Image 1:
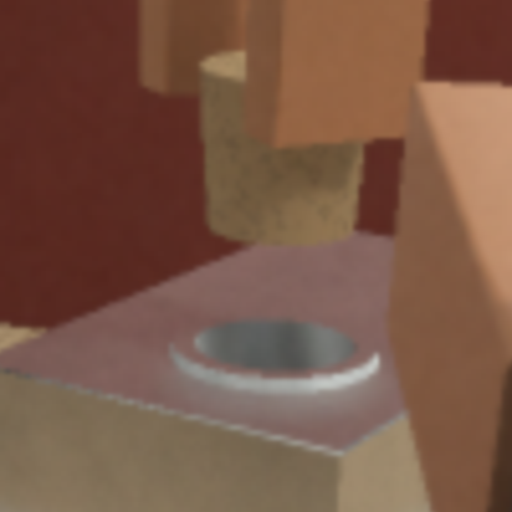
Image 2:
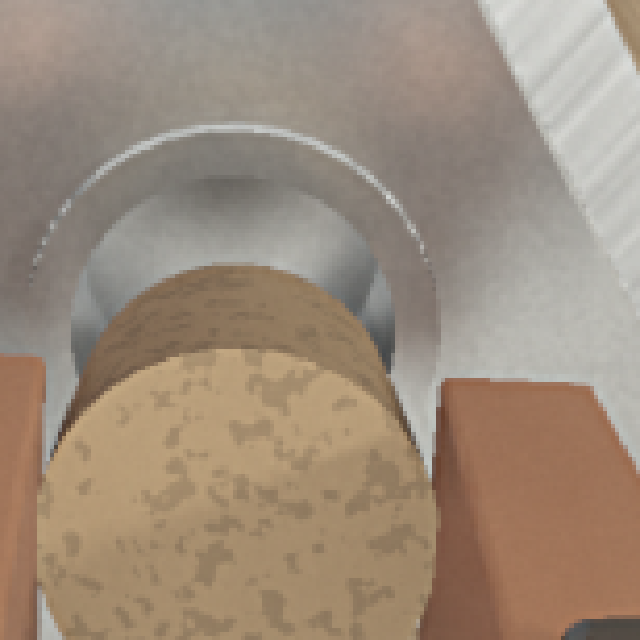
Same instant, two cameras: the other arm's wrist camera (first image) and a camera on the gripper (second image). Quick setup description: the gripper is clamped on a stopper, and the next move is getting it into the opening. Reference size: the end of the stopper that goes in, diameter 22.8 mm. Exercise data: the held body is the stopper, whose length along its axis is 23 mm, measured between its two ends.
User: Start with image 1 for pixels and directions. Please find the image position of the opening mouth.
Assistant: (275, 344)
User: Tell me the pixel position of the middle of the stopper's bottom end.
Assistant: (280, 226)
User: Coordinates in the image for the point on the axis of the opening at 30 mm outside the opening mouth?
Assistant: (283, 144)
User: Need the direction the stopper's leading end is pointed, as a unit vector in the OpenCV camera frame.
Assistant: [-0.03, 0.95, 0.30]
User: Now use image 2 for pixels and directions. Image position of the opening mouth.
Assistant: (233, 335)
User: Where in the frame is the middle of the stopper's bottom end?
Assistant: (235, 415)
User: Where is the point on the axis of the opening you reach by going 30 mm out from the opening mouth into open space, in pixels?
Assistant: (237, 479)
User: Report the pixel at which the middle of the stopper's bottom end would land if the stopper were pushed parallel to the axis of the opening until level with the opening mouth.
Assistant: (233, 334)
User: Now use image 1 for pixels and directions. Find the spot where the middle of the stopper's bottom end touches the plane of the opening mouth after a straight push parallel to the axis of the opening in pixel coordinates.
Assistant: (276, 344)
